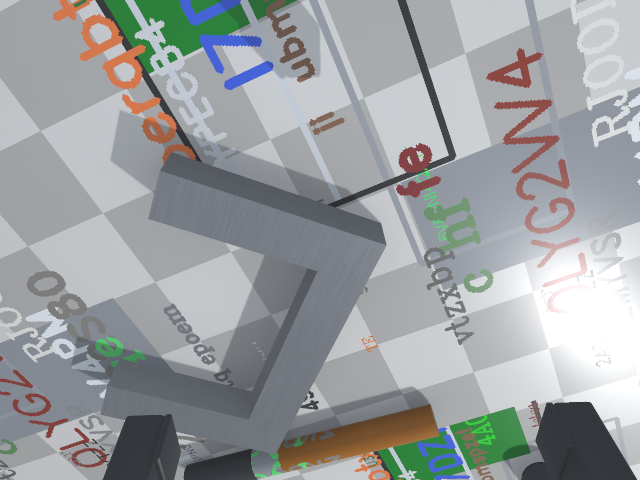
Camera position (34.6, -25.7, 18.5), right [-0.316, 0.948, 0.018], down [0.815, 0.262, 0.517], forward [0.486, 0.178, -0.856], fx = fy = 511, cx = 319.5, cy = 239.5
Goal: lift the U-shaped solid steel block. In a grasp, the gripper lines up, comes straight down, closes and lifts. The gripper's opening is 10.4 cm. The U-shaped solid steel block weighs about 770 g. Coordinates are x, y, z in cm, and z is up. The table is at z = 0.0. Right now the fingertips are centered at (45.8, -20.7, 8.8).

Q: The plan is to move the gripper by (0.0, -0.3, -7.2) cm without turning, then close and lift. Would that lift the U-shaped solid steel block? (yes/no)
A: no

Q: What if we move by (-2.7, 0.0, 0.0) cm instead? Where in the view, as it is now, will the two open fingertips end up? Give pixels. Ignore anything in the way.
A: (195, 367) and (594, 355)

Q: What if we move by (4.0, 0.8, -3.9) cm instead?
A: (200, 416) and (466, 408)
